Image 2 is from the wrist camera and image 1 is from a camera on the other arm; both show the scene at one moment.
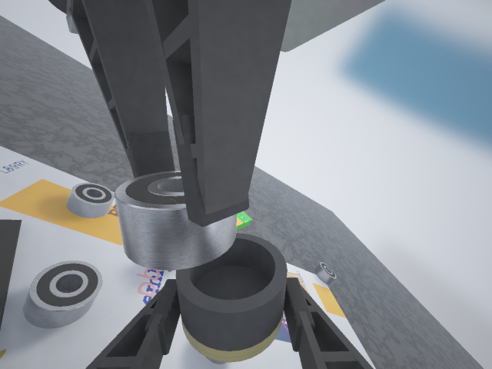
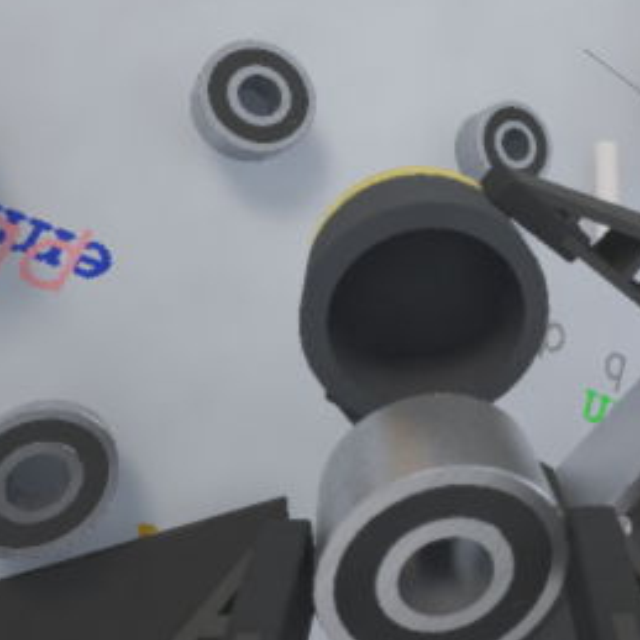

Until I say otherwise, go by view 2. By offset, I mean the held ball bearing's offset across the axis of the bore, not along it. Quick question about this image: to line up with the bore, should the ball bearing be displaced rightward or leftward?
It should be displaced rightward.
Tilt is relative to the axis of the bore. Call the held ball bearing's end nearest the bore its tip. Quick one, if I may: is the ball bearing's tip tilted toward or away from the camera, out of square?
Away
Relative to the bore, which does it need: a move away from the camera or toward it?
toward
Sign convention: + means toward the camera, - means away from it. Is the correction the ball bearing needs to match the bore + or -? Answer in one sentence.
The correction is +.
